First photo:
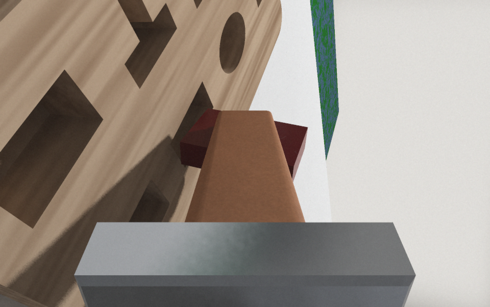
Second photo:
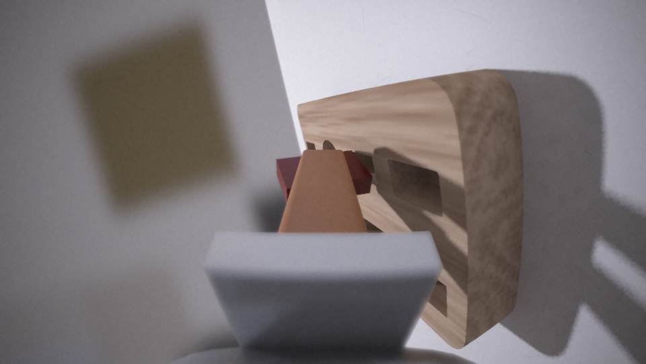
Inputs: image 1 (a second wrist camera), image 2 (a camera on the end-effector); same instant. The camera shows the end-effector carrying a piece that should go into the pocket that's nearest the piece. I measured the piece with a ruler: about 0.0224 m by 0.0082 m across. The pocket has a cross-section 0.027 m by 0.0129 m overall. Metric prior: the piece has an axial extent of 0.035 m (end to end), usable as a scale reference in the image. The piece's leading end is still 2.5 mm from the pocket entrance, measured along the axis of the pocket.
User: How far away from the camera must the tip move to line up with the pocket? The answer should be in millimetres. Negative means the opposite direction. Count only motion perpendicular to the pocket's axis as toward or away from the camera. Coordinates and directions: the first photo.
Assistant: +3
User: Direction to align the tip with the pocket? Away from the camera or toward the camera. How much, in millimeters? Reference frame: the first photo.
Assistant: 3 mm away
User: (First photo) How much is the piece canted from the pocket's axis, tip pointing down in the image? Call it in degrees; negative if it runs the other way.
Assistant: -5
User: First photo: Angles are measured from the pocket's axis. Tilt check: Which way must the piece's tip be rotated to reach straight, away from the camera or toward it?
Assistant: The tip must be rotated 8° away from the camera.
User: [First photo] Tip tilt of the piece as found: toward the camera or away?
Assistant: As found, the tip is tilted 8° toward the camera.
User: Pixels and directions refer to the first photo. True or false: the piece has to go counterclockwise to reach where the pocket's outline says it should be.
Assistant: True.
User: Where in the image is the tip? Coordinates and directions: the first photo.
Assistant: [195, 134]
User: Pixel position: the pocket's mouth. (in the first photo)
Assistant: [193, 123]
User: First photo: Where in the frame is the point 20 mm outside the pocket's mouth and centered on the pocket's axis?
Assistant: [249, 129]
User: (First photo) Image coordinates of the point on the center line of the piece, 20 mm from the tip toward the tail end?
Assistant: [254, 147]
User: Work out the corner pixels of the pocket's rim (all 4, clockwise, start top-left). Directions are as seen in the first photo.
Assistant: [202, 81], [213, 107], [185, 168], [170, 144]
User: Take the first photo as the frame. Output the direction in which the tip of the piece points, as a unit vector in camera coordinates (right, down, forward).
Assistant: [-0.95, -0.20, 0.23]
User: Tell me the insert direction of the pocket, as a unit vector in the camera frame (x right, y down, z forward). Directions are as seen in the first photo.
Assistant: [-0.92, -0.11, 0.36]
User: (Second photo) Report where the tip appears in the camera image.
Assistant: [360, 170]
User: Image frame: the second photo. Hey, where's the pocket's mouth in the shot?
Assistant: [361, 166]
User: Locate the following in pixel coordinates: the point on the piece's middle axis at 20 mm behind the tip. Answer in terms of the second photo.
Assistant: [315, 176]
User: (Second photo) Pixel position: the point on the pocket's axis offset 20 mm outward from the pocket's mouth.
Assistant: [319, 180]
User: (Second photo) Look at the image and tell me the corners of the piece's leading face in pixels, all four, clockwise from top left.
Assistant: [351, 150], [372, 176], [370, 193], [349, 165]
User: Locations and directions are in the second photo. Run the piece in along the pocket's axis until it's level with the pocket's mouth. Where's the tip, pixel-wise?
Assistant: [365, 168]
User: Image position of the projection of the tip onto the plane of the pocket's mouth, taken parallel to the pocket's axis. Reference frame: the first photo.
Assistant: [188, 133]
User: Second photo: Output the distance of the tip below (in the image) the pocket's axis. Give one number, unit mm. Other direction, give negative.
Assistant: +2
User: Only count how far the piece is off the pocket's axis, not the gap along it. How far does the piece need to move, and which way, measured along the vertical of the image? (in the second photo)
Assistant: 2 mm toward the top
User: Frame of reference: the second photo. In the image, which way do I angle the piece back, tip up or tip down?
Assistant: Tip up
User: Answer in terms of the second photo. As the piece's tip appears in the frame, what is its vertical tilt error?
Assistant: Tip tilted down
